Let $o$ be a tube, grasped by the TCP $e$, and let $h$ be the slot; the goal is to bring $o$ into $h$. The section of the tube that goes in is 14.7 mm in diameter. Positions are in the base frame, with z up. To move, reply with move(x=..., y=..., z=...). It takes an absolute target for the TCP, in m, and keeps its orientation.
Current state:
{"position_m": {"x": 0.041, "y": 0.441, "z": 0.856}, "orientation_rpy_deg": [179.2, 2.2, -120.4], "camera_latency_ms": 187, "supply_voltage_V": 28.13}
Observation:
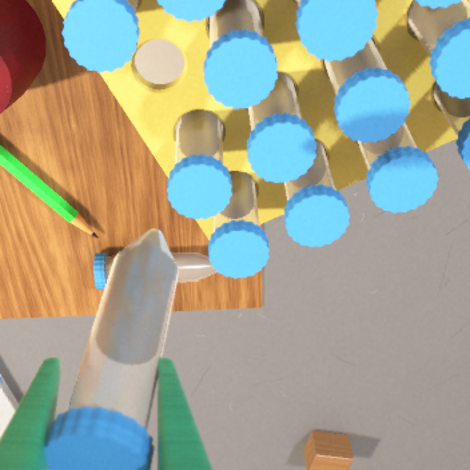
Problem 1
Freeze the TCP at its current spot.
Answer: move(x=0.041, y=0.441, z=0.856)
